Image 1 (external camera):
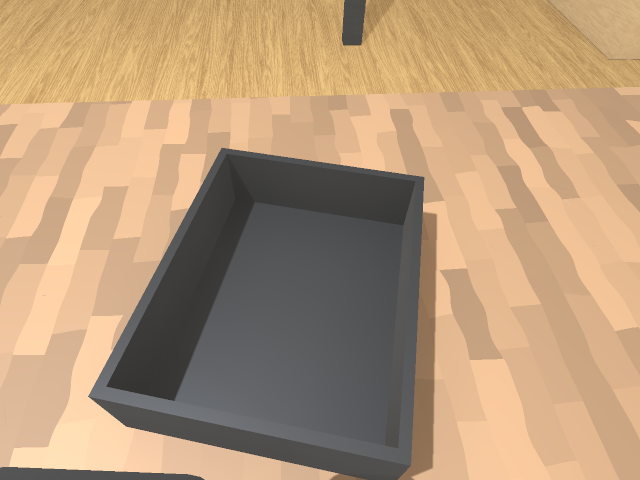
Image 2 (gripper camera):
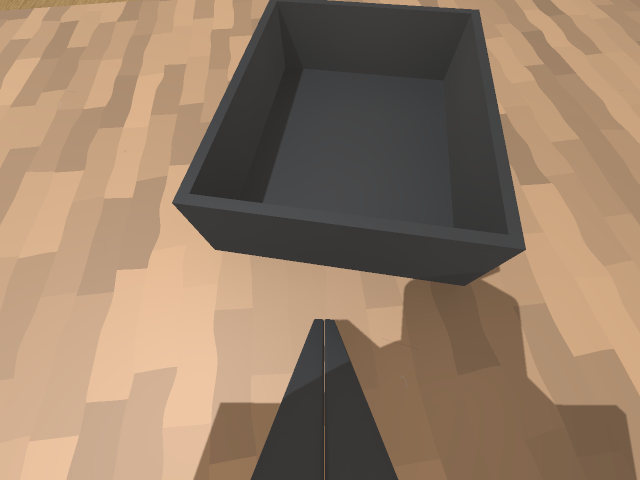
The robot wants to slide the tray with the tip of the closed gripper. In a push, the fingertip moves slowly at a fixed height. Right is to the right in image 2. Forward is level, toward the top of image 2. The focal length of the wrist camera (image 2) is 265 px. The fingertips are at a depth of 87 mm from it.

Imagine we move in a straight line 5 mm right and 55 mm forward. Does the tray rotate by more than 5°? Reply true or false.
false

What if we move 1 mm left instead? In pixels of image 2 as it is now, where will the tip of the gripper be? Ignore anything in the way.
(321, 337)

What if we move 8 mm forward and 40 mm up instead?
(323, 275)

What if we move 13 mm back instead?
(324, 381)

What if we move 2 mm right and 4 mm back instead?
(330, 350)

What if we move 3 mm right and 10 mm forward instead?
(332, 306)
